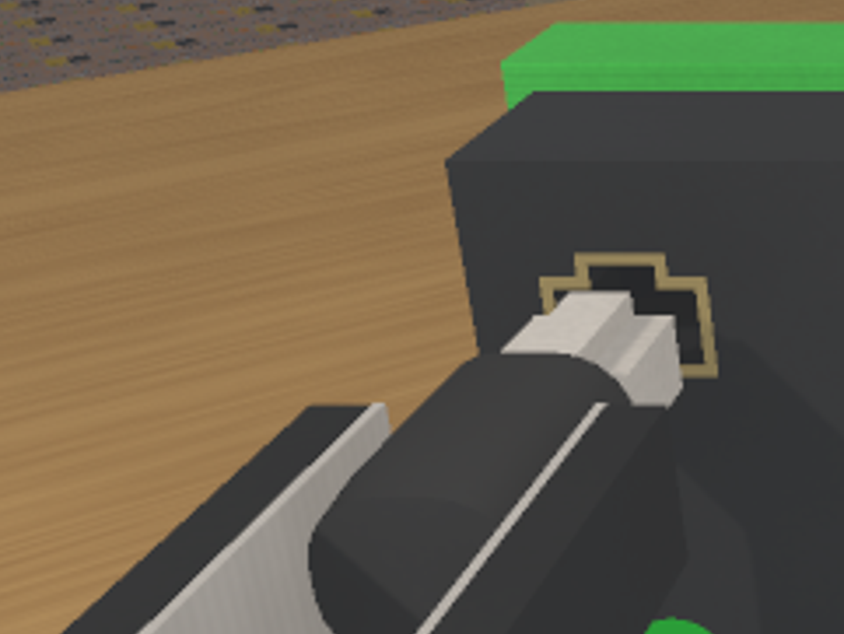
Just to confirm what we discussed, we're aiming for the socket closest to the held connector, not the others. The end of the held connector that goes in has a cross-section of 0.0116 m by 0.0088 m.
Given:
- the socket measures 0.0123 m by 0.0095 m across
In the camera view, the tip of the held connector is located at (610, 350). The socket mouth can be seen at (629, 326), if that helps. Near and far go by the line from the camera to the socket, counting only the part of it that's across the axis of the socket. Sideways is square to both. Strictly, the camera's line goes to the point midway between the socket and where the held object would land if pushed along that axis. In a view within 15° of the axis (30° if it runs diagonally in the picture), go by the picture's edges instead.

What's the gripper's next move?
It's lined up and straight, so guide it straight in.
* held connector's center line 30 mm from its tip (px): (463, 529)
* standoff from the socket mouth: 5.0 mm
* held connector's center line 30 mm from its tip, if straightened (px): (463, 531)
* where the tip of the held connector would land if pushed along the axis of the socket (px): (629, 326)
